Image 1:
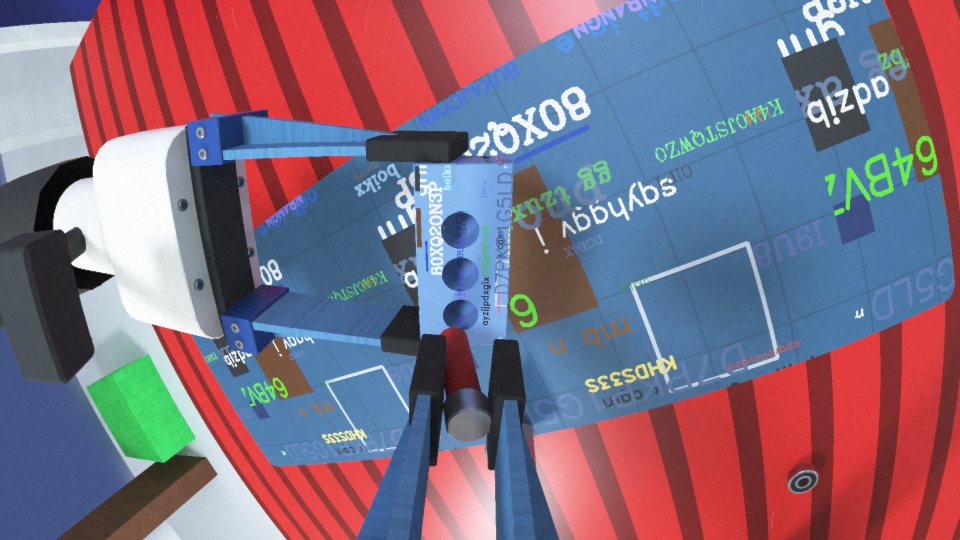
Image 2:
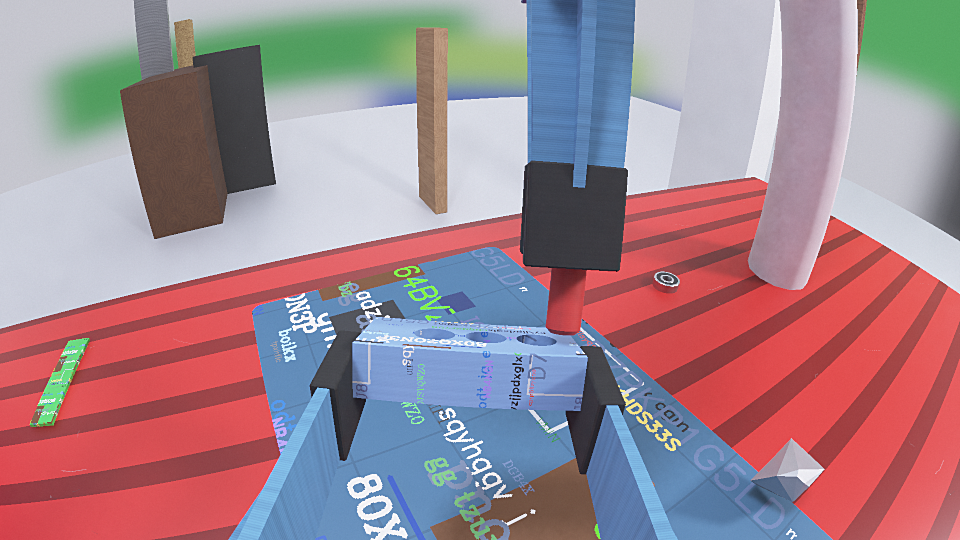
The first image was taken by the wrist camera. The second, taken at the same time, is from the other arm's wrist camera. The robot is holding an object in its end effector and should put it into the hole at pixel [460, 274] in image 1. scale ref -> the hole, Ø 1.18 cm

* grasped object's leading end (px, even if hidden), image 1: [452, 337]
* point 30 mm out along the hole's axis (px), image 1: [463, 321]
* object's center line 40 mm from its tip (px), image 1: [468, 420]
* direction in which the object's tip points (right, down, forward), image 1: [-0.16, -0.42, 0.89]
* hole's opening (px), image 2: [485, 337]
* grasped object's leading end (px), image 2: [562, 333]
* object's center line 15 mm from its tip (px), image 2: [568, 280]
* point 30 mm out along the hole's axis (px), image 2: [493, 232]
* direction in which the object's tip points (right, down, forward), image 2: [-0.09, 1.00, 0.03]
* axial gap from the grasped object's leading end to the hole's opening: 3 mm
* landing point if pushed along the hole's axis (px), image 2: [561, 343]
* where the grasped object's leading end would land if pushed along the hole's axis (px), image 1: [452, 333]
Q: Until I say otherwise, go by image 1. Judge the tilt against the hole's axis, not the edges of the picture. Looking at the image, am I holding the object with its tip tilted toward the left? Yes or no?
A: Yes
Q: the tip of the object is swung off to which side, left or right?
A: left
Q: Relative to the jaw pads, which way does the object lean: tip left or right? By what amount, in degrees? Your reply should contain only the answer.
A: left, 9 degrees
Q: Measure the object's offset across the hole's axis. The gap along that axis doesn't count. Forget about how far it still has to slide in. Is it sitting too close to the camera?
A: No
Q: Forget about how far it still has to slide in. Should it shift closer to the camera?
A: Yes
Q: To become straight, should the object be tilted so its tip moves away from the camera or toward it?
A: It should be tilted so its tip moves away from the camera.
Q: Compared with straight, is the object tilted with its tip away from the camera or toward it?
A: It's tilted with its tip toward the camera.
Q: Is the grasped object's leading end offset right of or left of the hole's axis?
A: left
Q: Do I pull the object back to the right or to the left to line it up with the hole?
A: right
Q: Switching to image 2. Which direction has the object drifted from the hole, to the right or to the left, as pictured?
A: It has drifted to the right.
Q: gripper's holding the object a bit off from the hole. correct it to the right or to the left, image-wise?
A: to the left
